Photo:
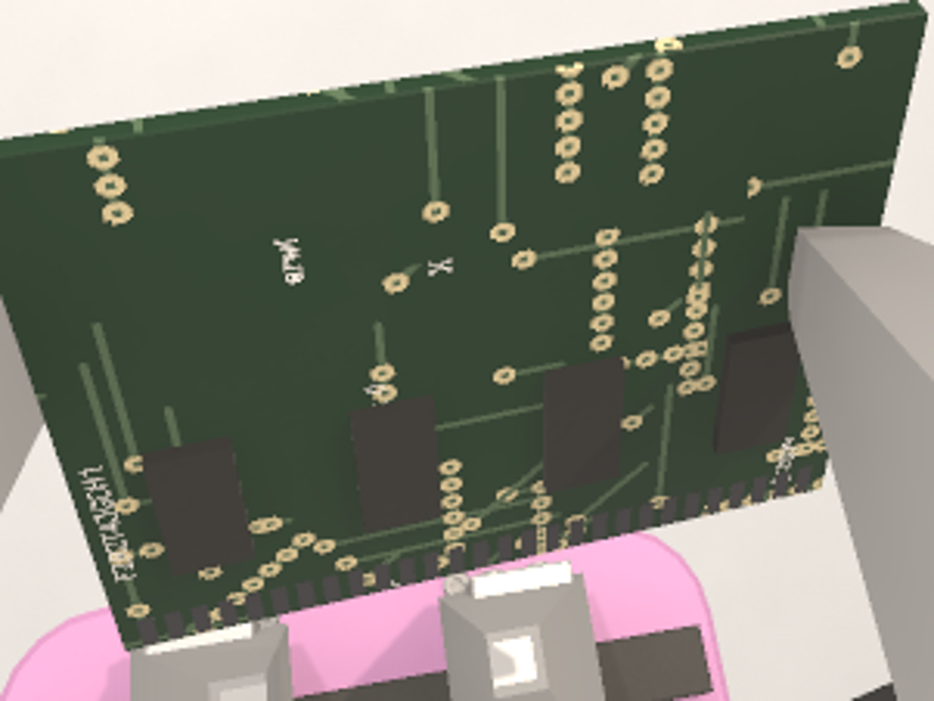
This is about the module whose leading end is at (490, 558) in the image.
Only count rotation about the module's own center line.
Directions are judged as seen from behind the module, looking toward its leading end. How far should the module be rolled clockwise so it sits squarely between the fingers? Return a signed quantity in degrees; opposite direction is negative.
14
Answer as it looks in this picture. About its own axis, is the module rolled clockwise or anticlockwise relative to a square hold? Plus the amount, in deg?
anticlockwise, 14°
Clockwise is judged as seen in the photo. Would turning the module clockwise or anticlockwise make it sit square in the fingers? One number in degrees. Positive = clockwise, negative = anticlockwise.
14
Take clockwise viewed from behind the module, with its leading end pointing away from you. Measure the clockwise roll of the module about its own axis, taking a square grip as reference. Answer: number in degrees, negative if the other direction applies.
-14
